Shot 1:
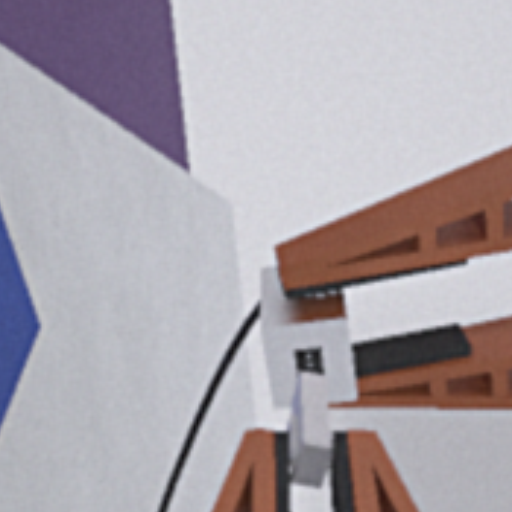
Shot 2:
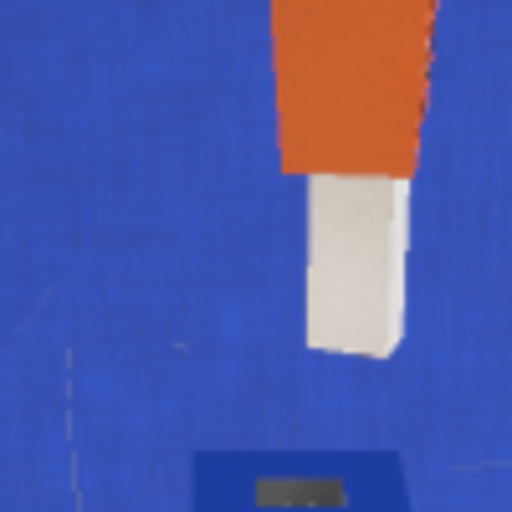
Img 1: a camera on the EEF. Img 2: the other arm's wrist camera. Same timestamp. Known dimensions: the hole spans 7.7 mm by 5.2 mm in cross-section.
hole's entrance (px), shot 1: [309, 365]
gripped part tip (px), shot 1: [308, 388]
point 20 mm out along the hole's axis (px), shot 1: [313, 429]
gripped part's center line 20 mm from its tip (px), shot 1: [312, 460]
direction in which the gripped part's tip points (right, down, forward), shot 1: [0.01, -0.54, 0.84]
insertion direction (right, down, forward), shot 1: [0.02, -0.54, 0.84]
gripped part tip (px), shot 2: [354, 344]
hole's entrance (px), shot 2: [299, 491]
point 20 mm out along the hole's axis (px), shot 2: [304, 277]
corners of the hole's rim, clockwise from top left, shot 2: [254, 478], [342, 478], [346, 505], [256, 505]
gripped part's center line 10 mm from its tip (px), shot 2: [358, 232]
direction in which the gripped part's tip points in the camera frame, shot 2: [0.00, 0.91, 0.41]
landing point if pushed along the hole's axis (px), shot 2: [349, 490]
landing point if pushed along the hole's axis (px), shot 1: [305, 346]

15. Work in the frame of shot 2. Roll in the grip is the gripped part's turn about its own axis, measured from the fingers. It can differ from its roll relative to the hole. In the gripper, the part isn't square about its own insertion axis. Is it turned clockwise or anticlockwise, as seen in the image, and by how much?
clockwise, 12°

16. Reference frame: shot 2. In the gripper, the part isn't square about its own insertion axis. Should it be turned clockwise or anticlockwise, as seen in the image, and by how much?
anticlockwise, 12°

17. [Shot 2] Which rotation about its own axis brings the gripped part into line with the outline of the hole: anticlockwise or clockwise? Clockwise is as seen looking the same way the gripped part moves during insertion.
anticlockwise

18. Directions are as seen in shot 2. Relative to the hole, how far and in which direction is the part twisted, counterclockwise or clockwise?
It's twisted 21° clockwise.

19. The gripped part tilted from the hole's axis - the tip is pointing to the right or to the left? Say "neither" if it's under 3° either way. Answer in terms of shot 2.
neither

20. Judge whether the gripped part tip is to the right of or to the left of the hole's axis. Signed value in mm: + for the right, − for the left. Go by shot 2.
4.3

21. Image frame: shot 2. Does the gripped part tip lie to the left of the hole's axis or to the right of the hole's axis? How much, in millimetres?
right, 4.3 mm

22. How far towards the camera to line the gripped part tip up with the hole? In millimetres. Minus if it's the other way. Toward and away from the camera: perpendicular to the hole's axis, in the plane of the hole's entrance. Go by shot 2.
0.5

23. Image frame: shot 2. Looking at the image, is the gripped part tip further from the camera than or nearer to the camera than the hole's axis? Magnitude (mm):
further, 0.5 mm
